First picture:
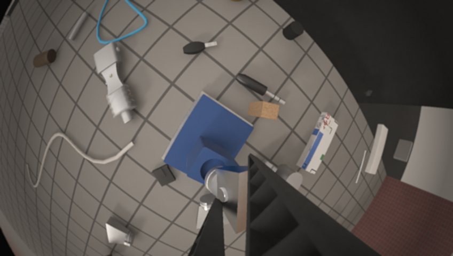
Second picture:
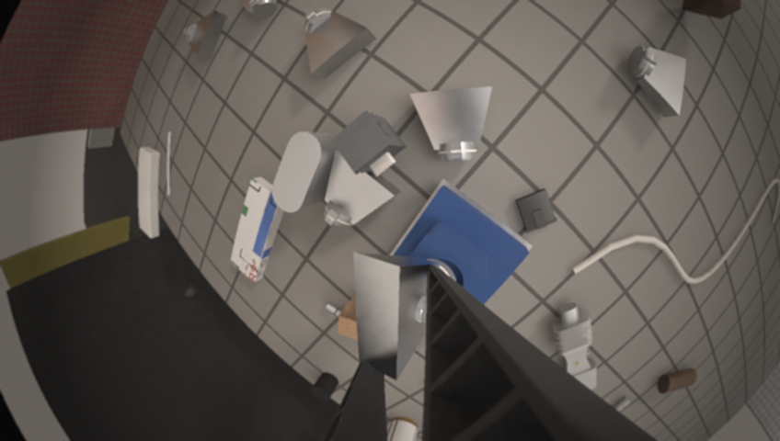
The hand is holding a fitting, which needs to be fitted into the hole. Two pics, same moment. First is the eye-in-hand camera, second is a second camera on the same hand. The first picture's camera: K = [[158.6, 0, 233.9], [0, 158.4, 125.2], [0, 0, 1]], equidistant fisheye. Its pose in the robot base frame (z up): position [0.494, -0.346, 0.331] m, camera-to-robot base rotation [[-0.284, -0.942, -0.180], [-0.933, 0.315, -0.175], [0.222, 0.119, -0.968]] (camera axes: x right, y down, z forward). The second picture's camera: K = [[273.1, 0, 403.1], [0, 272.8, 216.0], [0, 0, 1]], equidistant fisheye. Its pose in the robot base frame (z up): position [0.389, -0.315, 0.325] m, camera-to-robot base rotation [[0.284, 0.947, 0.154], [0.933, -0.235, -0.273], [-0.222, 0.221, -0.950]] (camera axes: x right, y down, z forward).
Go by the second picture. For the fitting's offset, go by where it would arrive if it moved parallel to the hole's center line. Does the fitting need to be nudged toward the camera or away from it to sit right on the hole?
Away from it
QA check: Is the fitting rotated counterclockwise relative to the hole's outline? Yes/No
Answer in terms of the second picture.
Yes
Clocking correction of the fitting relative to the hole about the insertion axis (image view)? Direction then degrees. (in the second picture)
CW 32 deg
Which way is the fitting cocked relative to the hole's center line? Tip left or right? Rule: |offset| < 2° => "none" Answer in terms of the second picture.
right
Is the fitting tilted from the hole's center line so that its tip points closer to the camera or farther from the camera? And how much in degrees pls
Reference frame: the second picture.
closer, 7°
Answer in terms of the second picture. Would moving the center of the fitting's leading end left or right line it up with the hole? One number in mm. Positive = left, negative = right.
-1.7
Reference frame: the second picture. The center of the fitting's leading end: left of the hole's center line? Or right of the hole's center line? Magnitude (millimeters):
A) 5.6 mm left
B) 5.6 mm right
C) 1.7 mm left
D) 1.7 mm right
C
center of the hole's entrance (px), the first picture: (213,171)
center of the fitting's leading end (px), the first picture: (216,178)
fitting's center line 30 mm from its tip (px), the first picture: (240,196)
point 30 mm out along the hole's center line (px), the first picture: (221,190)
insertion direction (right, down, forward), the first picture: [-0.29, -0.16, 0.94]
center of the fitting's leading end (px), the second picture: (435,281)
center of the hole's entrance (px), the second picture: (439,281)
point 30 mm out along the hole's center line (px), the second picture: (425,312)
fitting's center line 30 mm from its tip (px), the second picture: (393,310)
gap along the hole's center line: 7.6 mm
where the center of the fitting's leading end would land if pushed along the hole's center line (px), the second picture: (438,275)
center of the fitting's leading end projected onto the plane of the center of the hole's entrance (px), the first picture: (215,174)
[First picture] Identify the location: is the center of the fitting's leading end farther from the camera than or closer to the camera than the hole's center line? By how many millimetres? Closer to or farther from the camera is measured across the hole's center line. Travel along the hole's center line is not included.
farther, 3.0 mm
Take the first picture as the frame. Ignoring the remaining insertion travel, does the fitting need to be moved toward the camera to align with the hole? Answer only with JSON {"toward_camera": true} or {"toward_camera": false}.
{"toward_camera": true}
